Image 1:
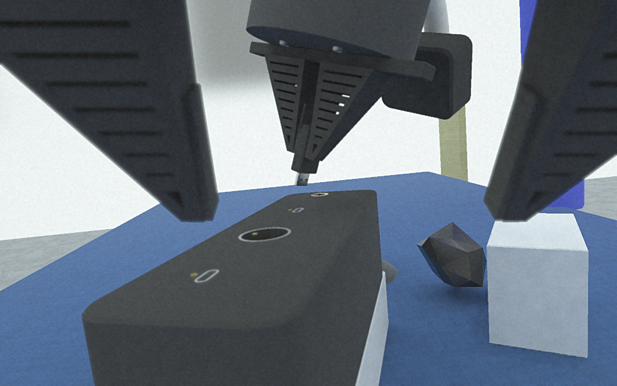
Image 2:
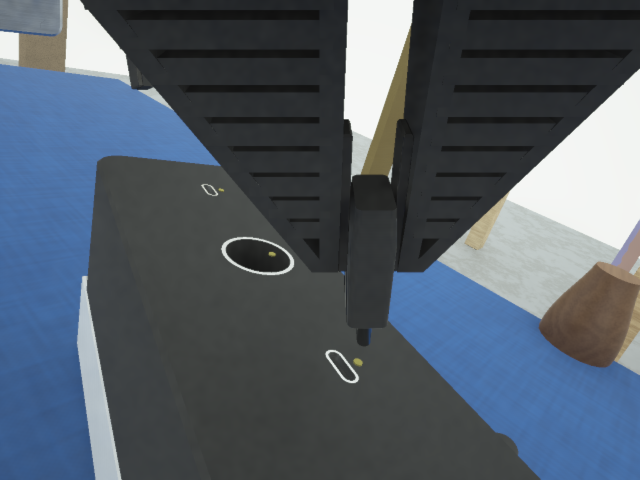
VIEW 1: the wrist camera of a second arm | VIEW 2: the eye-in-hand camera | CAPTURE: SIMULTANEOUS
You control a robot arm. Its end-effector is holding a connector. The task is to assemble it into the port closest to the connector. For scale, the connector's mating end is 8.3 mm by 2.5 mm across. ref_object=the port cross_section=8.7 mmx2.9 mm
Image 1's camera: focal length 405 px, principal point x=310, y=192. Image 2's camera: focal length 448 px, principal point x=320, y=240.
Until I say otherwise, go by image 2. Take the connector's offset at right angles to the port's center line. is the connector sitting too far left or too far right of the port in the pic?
too far right
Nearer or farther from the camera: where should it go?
farther
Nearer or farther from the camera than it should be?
nearer
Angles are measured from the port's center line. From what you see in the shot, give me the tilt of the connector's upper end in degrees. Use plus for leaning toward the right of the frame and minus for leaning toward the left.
-12°
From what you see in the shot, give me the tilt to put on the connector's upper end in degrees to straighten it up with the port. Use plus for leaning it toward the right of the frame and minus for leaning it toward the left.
12°
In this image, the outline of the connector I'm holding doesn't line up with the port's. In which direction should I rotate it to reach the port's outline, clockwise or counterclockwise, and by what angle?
Counterclockwise, 29°.
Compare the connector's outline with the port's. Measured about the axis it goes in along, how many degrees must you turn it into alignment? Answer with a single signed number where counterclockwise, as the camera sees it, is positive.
+29 degrees
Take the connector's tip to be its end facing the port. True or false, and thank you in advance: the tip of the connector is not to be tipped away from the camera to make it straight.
True
